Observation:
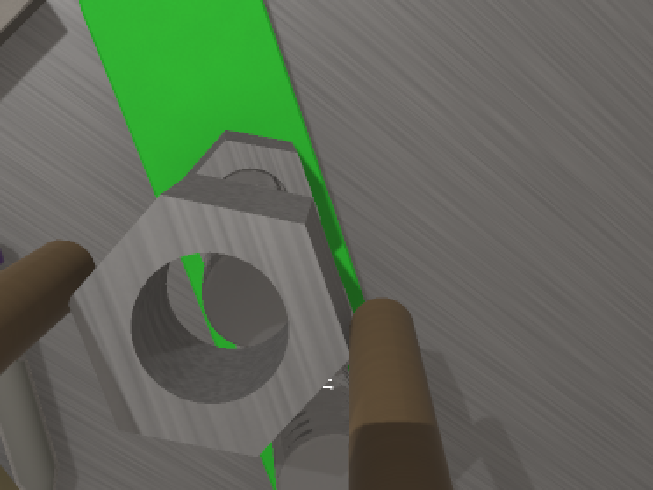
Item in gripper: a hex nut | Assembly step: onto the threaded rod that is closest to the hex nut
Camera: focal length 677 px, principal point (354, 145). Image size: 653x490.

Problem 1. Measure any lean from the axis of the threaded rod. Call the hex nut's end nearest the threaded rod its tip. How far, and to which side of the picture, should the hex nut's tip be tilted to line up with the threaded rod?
9.8° to the left

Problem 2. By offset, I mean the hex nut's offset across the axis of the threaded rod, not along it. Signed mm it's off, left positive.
5.1 mm

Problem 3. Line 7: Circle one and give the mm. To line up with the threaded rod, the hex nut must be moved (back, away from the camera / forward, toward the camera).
Back, away from the camera, 8.1 mm

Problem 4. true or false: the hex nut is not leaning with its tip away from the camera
false
